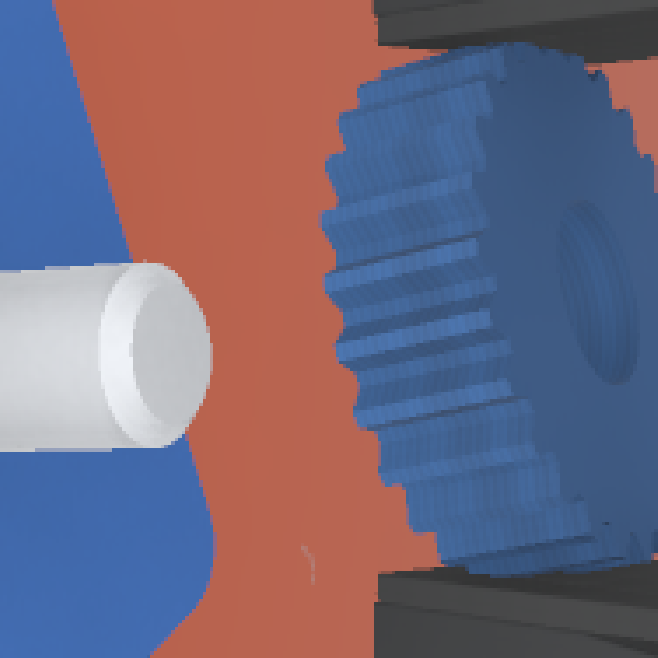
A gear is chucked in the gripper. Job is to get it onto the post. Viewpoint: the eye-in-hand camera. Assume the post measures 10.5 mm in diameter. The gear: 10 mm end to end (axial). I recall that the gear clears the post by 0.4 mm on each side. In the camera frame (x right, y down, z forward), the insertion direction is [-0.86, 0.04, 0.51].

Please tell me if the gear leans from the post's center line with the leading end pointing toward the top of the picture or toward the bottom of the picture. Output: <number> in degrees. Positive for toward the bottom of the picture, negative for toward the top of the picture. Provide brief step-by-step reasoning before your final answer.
Leading end at (457, 324)
10 mm back along its center line: (607, 289)
If it were straight, that would be at (608, 317)
The difference has a component of 27.5 px toward the top of the picture
At about 17.07 px/mm, that's 27.5 / 17.07 = 1.6 mm
Its back end leans asin(1.6 / 10) = 9° that way, so its leading end points toward the bottom of the picture
=> 9

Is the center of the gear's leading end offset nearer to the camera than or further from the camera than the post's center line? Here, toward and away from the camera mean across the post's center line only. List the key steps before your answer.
Leading end at (457, 324), post at (172, 353)
Gap along the axis ≈ 8.7 mm
Pushed straight on, it lands at (333, 331)
Its miss has a component of 160.8 px further from the camera
Scale that way ≈ 8.98 px/mm
Offset = 160.8 / 8.98 = 17.9 mm
=> further

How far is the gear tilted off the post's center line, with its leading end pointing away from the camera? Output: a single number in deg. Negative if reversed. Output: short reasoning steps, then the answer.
If it were straight, the gear would be seen about 63° from end-on
It's seen about 65° from end-on
Its back end leans 65 - 63 = 2° further from the camera, so its leading end points nearer to the camera
=> -2

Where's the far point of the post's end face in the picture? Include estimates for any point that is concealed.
(211, 351)

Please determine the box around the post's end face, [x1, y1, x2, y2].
[132, 283, 211, 424]

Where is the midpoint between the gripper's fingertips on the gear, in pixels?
(487, 309)

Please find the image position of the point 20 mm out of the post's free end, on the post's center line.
(492, 338)

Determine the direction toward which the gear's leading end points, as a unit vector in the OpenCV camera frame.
[-0.86, 0.20, 0.47]

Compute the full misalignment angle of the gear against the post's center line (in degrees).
9 degrees
